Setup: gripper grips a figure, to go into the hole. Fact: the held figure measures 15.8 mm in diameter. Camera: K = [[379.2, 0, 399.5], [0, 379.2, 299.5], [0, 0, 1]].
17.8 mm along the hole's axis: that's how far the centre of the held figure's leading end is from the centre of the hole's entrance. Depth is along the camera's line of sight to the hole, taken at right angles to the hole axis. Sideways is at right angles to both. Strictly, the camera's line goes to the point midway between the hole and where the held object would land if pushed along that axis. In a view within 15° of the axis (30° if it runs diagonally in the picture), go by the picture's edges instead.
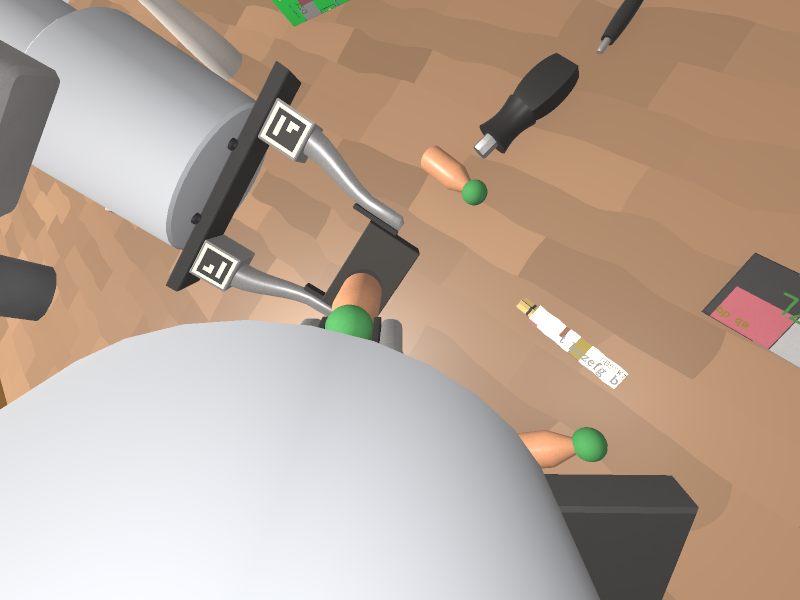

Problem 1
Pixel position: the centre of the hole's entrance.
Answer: (363, 287)

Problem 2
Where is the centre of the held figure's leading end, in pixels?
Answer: (361, 292)

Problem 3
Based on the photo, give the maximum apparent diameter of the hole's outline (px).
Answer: 37 px

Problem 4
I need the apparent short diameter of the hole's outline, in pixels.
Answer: 35 px

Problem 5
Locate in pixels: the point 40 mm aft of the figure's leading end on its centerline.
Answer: (349, 328)

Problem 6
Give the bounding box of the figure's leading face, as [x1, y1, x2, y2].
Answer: [343, 273, 380, 309]

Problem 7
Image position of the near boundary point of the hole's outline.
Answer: (369, 270)

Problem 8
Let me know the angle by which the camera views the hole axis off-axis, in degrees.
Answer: 16°

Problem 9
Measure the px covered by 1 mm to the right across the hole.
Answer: 2.3

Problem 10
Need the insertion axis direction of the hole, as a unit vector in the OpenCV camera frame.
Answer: [0.00, -0.29, 0.96]

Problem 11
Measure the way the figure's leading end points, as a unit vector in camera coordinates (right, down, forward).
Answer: [0.00, -0.29, 0.96]

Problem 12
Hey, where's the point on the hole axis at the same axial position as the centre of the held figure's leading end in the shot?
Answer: (359, 298)

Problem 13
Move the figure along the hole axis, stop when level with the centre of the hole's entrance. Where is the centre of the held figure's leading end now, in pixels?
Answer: (365, 281)

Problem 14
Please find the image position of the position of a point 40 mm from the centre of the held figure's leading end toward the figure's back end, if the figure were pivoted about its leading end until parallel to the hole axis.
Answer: (348, 328)

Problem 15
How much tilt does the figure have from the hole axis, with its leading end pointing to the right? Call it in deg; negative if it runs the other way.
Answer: 0

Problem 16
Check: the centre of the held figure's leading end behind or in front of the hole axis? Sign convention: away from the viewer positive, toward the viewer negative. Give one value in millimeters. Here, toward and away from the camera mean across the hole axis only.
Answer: -2.8

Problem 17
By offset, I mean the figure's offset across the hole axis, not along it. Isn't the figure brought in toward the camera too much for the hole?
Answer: Yes

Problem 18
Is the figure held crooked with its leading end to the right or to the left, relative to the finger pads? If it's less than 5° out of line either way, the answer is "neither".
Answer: neither
